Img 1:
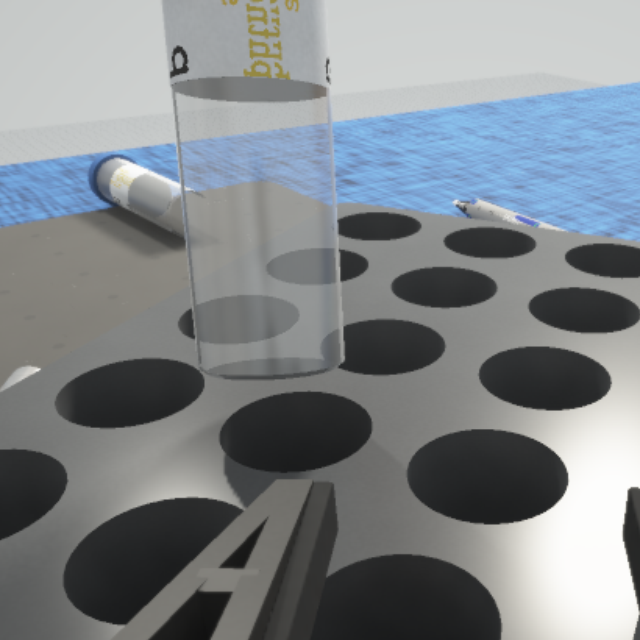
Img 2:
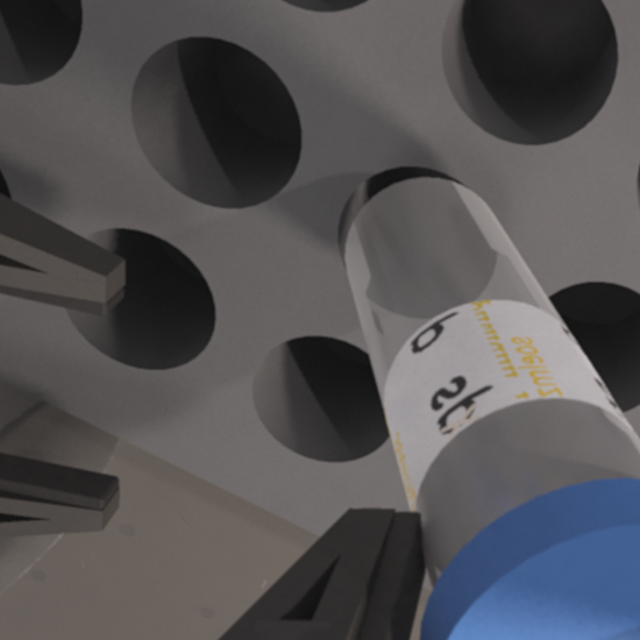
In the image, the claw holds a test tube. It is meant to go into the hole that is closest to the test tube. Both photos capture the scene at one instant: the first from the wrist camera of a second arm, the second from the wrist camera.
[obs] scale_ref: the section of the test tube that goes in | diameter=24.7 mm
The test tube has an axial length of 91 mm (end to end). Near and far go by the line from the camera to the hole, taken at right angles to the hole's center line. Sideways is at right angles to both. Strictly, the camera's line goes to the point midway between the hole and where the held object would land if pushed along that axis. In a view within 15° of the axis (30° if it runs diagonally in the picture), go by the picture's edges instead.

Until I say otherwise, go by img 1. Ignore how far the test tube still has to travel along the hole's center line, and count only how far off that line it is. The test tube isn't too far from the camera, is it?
Yes, it is.

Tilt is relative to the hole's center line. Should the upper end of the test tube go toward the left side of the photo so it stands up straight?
Yes

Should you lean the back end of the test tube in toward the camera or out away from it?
toward

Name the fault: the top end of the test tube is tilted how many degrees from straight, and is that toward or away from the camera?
18 degrees away from the camera

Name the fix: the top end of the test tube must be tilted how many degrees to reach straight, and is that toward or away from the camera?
18 degrees toward the camera

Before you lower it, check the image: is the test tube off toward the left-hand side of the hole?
Yes

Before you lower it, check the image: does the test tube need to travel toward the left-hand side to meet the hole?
No
